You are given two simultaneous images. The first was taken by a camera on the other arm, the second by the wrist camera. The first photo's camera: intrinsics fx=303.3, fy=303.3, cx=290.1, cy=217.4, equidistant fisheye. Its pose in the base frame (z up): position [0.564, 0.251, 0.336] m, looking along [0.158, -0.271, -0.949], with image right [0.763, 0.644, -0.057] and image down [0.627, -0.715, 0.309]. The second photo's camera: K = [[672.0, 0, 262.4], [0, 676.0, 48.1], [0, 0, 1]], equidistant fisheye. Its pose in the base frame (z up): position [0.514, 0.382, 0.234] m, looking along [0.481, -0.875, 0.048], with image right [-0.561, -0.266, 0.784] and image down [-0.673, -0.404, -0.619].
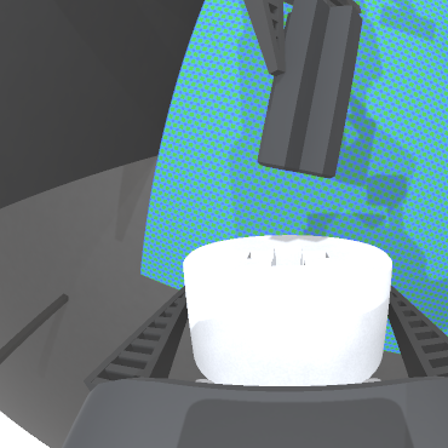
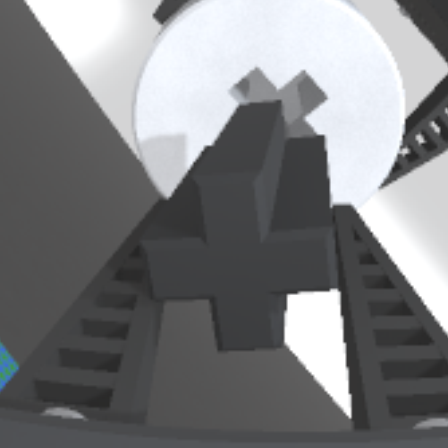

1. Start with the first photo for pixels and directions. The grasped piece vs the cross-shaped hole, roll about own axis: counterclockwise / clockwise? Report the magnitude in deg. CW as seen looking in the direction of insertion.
34° clockwise

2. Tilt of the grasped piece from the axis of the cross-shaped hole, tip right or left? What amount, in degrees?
11° left

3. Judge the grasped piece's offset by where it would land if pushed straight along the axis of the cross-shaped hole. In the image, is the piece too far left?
No

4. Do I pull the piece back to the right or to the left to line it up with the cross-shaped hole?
left

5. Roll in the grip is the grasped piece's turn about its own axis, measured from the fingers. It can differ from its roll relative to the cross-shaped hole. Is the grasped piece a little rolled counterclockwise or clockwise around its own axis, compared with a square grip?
counterclockwise

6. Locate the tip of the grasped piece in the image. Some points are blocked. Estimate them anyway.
(294, 171)

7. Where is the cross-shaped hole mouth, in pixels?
(288, 254)

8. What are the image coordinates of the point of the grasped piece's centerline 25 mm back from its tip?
(306, 105)

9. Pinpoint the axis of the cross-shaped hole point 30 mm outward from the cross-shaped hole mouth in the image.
(288, 172)

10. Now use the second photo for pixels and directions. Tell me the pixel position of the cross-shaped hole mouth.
(276, 116)

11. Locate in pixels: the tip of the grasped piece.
(267, 160)

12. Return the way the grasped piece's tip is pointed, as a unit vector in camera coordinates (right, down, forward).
[0.07, -0.08, 0.99]

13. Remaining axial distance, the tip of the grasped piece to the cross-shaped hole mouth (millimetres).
30 mm

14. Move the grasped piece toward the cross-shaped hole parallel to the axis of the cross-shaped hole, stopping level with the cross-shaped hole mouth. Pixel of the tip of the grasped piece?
(265, 115)

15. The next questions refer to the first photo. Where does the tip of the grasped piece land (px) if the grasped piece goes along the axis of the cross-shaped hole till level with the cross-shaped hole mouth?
(294, 253)

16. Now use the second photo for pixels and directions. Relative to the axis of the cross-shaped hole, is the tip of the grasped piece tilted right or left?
right

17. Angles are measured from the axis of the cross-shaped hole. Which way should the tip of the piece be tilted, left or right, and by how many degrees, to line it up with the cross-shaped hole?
Left, 4 degrees

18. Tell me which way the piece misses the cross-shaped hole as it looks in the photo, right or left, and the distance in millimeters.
Left, 3 millimeters

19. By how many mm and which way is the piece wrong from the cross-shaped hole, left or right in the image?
3 mm left
